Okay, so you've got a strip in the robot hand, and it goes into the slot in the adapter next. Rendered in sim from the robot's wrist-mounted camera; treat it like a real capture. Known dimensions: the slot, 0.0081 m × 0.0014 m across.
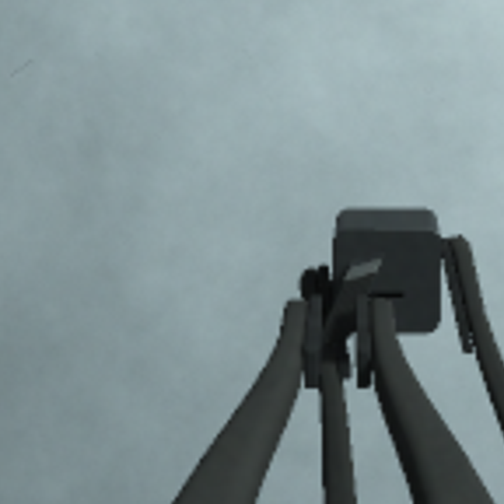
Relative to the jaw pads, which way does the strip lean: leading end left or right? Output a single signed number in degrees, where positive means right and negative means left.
11

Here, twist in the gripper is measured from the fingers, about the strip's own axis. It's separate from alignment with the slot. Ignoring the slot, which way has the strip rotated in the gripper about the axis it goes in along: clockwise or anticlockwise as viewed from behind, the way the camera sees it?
anticlockwise

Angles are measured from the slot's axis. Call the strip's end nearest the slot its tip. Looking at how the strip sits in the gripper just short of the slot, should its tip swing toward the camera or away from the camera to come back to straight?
Its tip should swing 7° away from the camera.

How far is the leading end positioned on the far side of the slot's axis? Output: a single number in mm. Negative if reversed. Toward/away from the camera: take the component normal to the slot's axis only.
-9.6

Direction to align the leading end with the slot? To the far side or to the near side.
Far side

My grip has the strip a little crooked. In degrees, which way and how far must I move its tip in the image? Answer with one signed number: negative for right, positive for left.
10°

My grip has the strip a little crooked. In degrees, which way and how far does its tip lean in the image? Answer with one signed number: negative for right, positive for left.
-10°

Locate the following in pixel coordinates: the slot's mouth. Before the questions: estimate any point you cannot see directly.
(384, 297)

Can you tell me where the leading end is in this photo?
(368, 256)

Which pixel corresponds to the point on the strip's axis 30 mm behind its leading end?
(339, 325)

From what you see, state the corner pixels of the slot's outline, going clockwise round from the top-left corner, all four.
(366, 294), (403, 294), (403, 300), (366, 300)

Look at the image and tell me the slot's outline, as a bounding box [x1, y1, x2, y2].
[366, 294, 403, 300]

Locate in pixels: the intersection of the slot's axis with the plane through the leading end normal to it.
(384, 298)

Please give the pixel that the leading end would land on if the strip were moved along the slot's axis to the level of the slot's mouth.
(368, 255)

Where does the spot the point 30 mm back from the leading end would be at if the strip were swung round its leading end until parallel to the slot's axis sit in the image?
(366, 309)

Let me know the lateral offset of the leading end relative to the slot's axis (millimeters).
10.3 mm
